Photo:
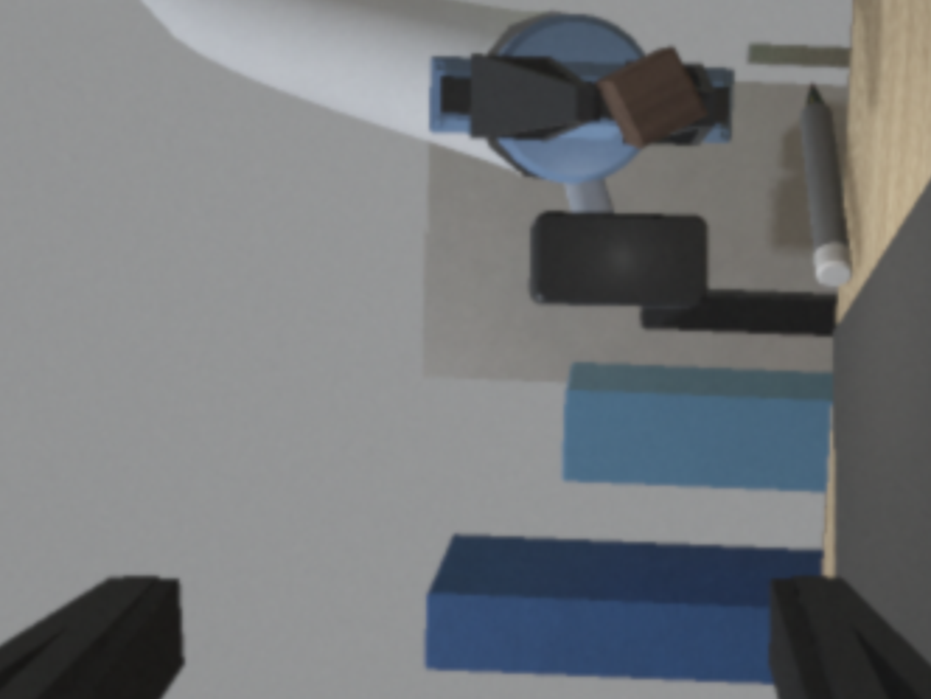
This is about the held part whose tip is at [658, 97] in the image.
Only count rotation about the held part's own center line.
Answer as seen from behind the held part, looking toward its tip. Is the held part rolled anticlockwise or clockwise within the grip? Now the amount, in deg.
29.6° clockwise
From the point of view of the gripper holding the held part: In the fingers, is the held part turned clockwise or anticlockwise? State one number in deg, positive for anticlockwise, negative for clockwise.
-29.6
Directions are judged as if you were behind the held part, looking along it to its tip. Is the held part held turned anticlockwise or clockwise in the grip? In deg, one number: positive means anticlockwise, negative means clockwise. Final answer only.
-29.6
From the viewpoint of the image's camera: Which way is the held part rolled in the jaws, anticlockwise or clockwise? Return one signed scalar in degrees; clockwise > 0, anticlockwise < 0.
-29.6
